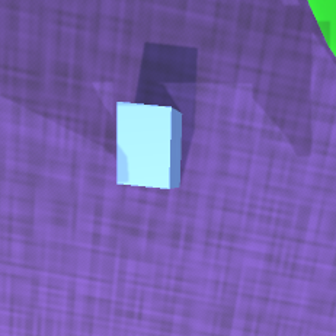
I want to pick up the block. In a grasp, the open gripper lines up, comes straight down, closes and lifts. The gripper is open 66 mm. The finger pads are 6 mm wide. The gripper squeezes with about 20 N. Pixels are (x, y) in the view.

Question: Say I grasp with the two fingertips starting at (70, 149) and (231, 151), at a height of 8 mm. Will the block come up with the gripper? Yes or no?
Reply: Yes
